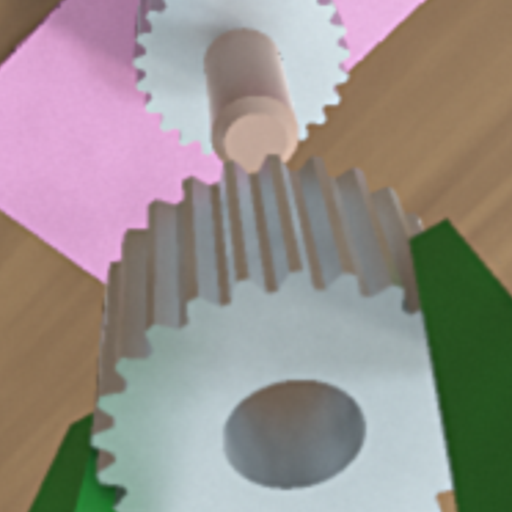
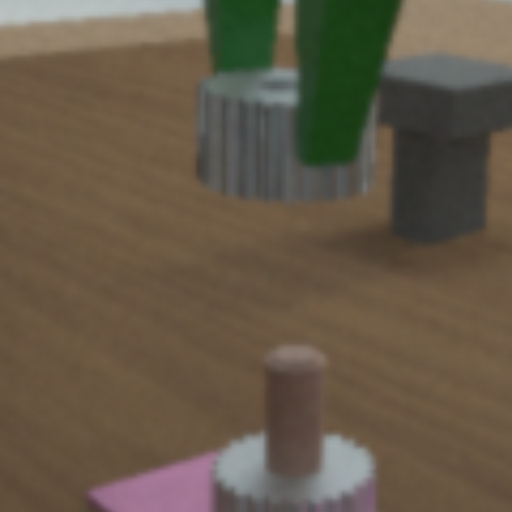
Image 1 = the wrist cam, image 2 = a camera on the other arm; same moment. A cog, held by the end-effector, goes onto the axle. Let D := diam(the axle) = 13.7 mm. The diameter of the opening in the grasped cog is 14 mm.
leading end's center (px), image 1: (272, 299)
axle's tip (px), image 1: (256, 141)
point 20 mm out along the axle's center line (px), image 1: (268, 213)
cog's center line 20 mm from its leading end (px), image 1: (293, 430)
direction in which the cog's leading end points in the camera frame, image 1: [-0.09, -0.41, 0.91]
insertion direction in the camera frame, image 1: [-0.09, -0.40, 0.91]
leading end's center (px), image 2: (286, 179)
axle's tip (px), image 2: (295, 352)
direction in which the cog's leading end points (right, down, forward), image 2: [-0.05, 0.95, 0.31]
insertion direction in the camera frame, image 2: [-0.04, 0.95, 0.31]
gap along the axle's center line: 41 mm
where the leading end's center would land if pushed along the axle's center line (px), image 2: (284, 354)
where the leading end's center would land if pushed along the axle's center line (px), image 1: (245, 129)
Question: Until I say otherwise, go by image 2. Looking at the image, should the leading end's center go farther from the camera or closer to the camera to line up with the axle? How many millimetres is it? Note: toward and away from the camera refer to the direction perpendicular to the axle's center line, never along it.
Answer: farther, 1 mm
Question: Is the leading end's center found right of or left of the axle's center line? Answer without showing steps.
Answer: left
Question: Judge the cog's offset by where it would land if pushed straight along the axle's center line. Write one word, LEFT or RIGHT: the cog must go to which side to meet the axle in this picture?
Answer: RIGHT
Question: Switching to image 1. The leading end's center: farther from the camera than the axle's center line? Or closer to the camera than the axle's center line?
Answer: closer
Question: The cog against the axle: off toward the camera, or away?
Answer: toward the camera
